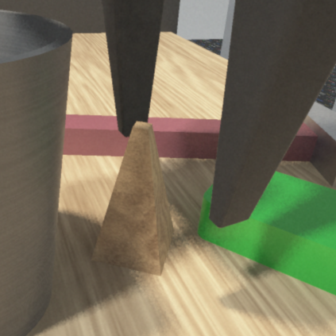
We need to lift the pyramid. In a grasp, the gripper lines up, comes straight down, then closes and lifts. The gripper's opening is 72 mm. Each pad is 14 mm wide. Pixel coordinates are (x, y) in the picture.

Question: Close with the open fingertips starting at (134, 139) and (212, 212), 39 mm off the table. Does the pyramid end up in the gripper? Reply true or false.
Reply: false
